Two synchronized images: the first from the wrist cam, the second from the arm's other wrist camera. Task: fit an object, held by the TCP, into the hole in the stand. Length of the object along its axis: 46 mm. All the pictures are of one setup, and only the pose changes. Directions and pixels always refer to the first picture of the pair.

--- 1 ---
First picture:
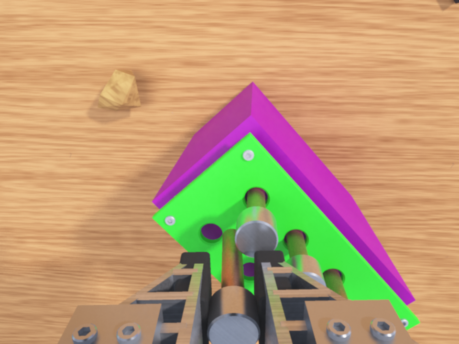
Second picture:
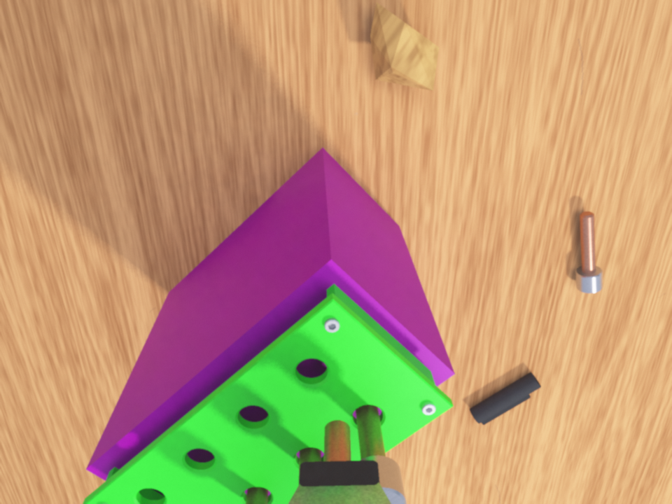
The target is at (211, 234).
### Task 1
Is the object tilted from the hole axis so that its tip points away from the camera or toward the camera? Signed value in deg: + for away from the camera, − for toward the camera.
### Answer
-2
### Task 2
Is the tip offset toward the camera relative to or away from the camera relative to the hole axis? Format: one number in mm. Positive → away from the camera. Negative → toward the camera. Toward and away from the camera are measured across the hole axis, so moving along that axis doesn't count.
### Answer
-8.0
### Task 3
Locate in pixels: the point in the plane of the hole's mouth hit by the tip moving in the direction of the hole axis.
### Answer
(233, 220)
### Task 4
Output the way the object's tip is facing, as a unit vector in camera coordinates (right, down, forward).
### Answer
[0.00, -0.39, 0.92]

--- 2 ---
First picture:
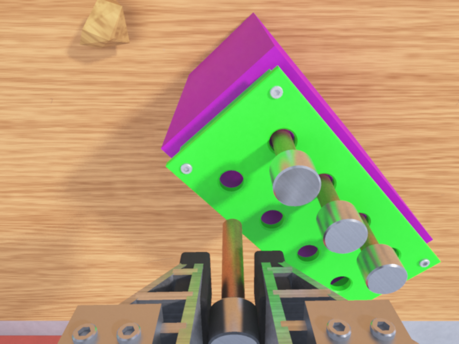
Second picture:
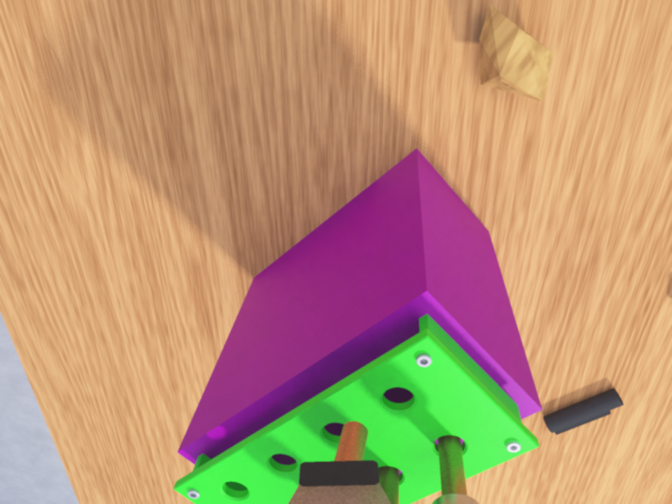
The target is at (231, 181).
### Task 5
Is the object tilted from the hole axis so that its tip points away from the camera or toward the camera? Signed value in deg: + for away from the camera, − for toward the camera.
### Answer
-7
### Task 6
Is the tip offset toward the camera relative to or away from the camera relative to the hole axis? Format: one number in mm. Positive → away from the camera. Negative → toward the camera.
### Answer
11.3
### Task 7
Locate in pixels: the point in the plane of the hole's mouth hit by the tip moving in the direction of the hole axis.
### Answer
(231, 206)
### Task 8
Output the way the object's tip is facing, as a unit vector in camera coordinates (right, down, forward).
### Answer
[0.00, -0.59, 0.81]

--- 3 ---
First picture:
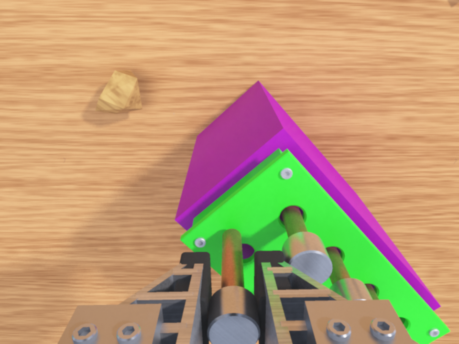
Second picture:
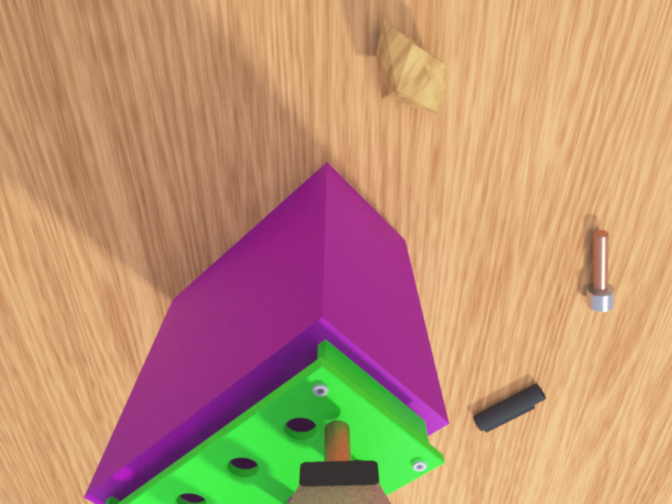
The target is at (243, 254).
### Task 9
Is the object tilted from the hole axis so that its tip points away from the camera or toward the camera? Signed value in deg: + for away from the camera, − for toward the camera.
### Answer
0
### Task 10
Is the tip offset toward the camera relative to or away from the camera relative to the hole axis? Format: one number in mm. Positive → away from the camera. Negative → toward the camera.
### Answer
-10.6
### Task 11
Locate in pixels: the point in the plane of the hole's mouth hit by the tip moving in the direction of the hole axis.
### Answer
(231, 231)
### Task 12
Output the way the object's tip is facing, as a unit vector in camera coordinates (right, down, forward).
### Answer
[0.00, -0.39, 0.92]
